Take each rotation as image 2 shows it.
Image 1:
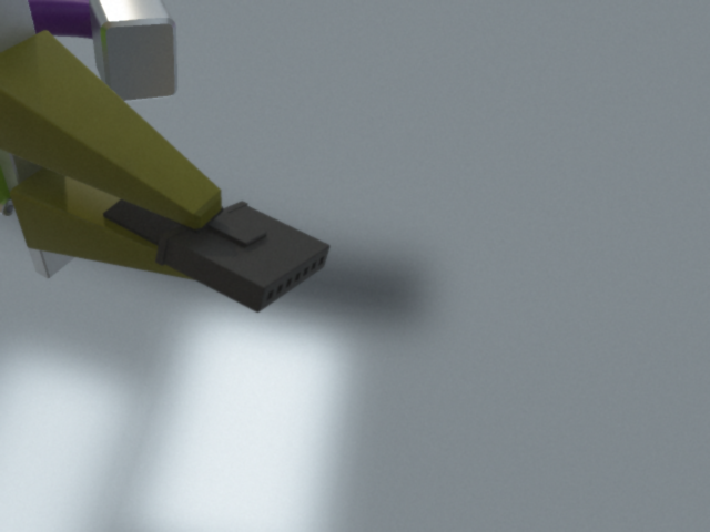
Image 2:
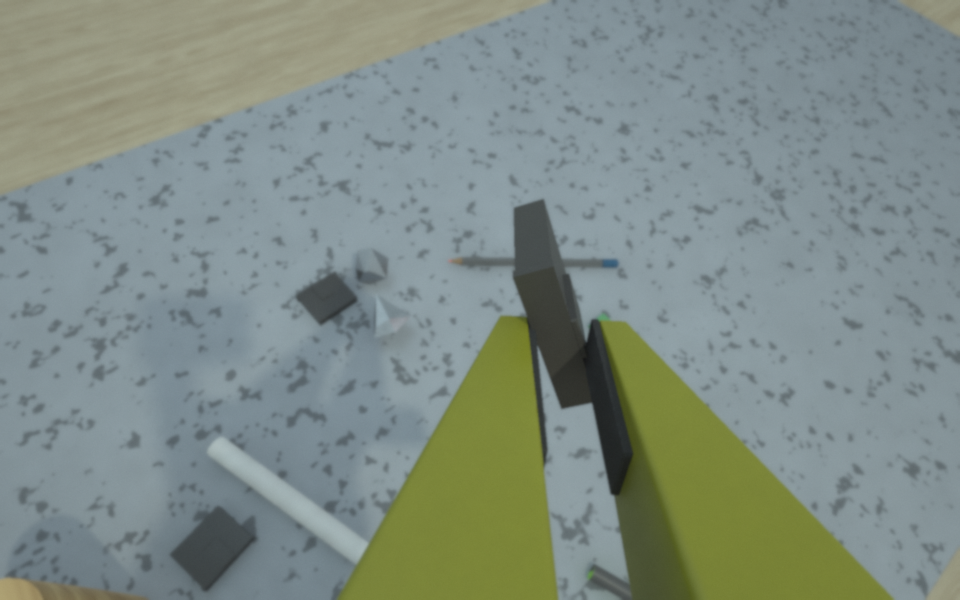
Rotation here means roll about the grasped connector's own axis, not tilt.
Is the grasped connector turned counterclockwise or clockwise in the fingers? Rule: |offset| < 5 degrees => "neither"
counterclockwise
